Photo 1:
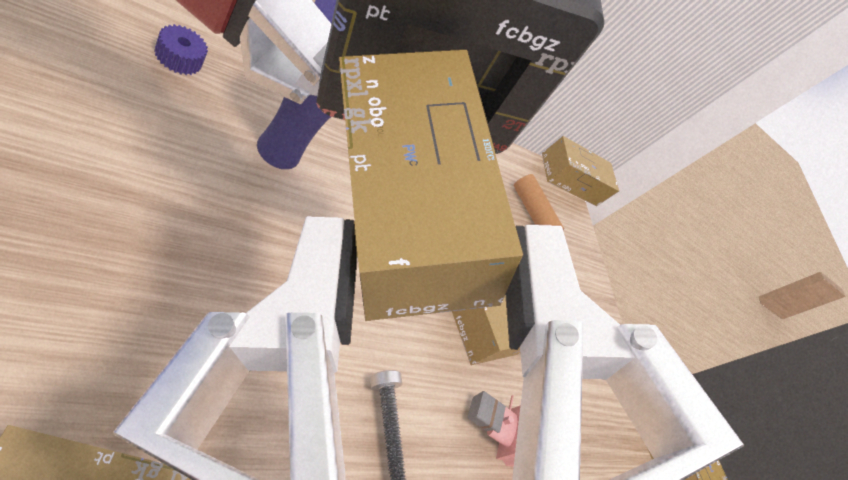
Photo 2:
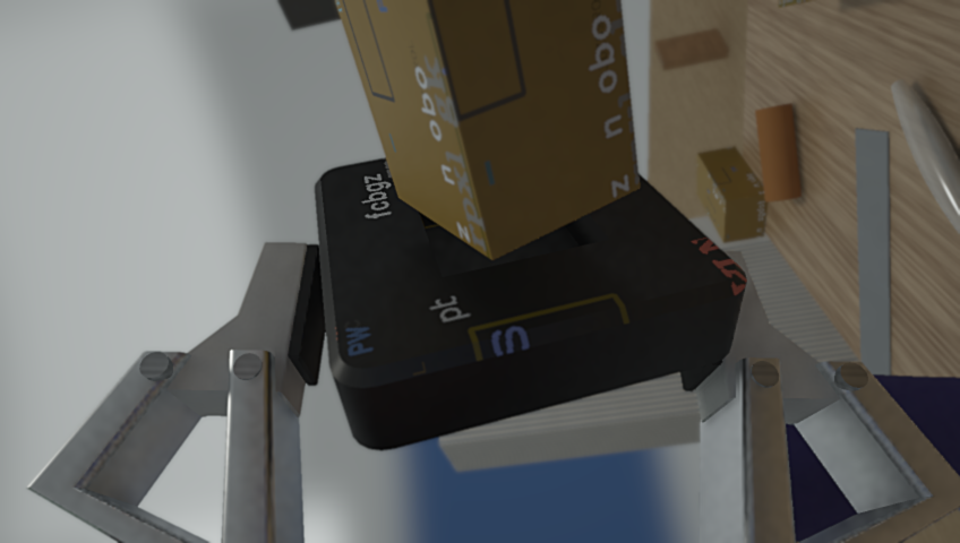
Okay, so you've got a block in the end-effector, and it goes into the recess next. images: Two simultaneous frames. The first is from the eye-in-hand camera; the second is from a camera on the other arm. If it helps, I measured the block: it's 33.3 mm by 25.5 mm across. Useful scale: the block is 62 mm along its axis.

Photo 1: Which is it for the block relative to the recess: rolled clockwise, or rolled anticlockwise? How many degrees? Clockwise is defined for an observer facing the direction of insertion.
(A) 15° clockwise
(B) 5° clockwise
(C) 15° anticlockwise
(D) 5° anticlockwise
C
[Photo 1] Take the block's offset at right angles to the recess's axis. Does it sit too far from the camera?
No.
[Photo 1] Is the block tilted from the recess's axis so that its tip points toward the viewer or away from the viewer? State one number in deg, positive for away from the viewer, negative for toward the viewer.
4
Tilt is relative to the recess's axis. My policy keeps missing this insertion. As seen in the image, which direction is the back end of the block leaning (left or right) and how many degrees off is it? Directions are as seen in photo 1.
Right, 10 degrees
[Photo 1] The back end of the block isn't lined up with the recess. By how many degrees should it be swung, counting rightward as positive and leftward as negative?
-10°
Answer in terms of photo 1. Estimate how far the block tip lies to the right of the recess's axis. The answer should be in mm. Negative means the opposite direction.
-14.2
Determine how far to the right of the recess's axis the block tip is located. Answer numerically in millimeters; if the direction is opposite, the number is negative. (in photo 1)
-14.2
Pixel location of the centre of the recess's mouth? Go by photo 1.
[452, 79]
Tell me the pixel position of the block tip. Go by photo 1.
[403, 90]
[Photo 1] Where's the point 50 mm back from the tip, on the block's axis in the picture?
[429, 242]
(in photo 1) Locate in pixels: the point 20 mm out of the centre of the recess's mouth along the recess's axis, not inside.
[452, 132]
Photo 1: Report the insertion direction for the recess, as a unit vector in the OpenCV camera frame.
[0.03, -0.89, 0.45]
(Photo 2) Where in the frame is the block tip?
[508, 194]
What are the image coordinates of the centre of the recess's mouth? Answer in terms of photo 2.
[496, 205]
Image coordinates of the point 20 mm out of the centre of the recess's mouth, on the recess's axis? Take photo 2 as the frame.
[489, 105]
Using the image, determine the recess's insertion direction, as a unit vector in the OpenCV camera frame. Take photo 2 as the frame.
[0.08, 0.80, 0.60]
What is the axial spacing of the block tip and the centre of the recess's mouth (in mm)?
11.0 mm
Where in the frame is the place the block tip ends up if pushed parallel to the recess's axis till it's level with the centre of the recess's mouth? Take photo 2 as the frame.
[511, 250]
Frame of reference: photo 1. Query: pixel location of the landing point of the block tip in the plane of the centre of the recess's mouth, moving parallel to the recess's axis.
[404, 61]
